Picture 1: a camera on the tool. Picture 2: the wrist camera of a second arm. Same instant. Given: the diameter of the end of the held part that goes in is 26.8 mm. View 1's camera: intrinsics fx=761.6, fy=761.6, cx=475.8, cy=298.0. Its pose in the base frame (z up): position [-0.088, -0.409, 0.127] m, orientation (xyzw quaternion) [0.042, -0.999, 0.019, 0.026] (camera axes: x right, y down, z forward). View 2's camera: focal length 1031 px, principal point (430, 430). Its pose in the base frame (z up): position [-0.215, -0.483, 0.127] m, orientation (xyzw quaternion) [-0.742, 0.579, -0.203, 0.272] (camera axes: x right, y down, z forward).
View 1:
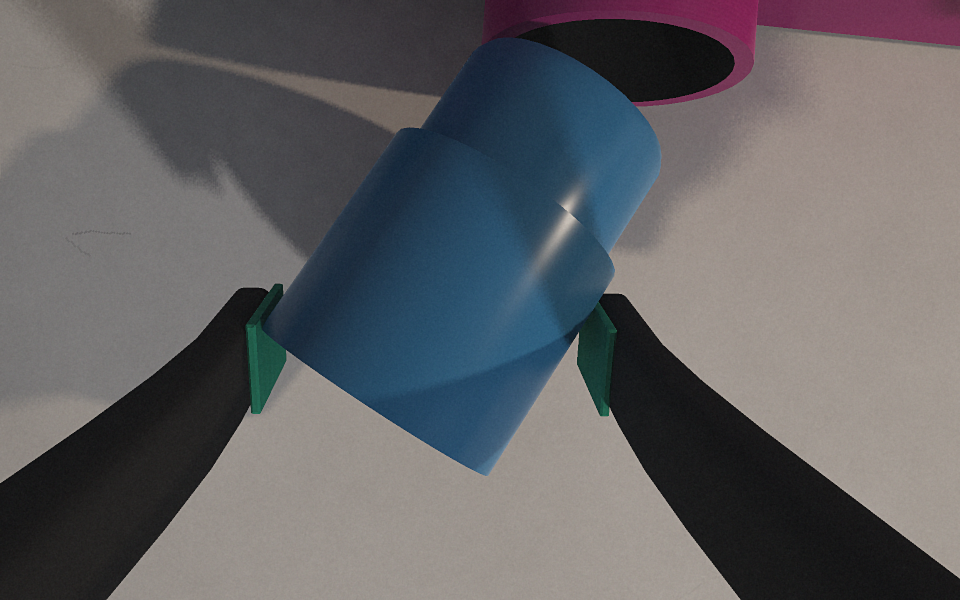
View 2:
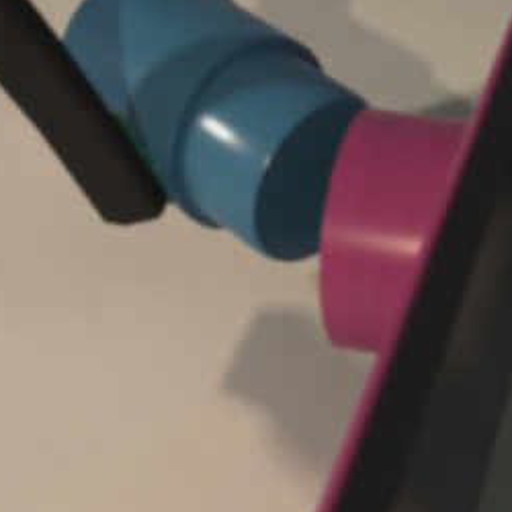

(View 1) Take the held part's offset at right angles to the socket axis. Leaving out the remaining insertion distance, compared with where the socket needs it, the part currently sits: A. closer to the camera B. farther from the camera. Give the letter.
A

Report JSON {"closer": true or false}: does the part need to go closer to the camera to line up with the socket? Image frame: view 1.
{"closer": false}

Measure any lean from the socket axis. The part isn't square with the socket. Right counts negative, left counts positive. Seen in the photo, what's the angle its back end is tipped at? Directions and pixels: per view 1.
27°

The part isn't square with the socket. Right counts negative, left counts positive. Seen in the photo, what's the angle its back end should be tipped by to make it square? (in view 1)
-27°

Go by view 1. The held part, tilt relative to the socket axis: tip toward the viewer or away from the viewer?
Away

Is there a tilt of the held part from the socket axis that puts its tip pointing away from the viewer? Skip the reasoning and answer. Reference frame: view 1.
Yes
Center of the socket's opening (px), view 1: (613, 66)
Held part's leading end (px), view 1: (568, 111)
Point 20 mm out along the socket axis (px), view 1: (601, 224)
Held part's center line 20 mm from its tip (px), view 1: (478, 246)
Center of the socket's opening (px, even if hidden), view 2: (357, 230)
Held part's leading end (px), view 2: (321, 183)
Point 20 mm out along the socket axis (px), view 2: (225, 210)
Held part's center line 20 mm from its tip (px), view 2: (230, 121)
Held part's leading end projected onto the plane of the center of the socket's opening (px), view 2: (368, 190)
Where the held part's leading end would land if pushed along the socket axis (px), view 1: (572, 54)
